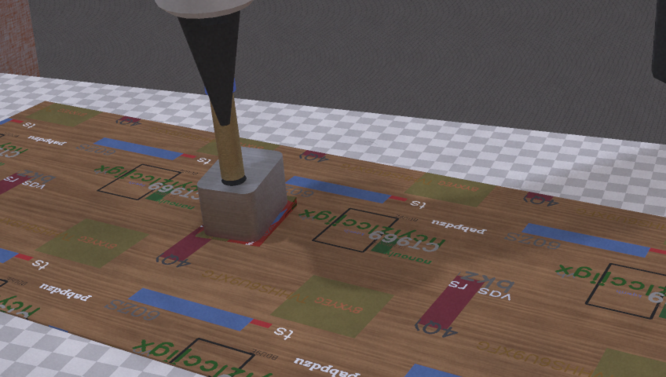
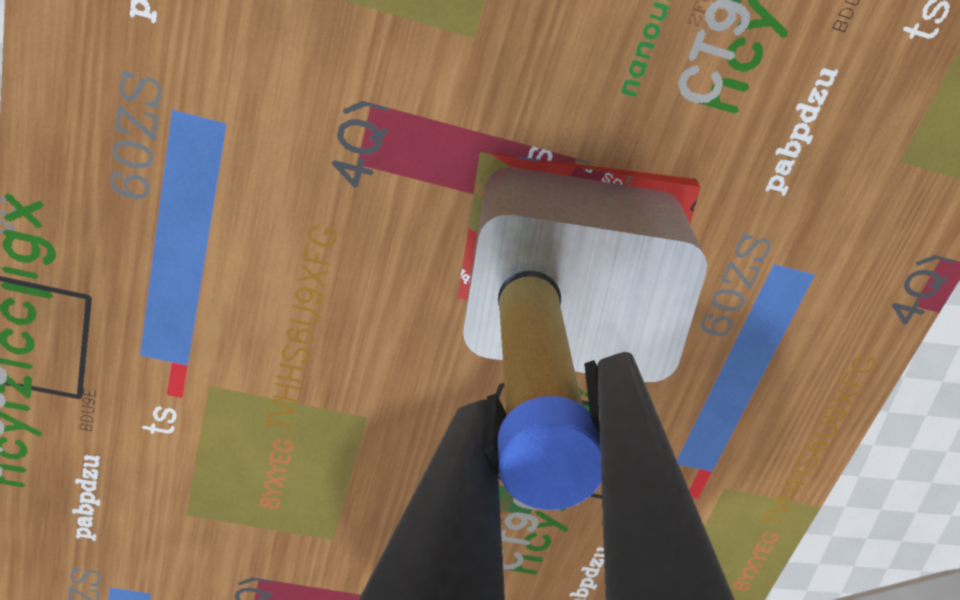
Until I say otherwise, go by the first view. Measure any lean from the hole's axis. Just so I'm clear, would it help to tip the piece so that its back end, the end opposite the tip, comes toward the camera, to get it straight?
Yes
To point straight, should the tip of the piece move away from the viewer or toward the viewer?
away
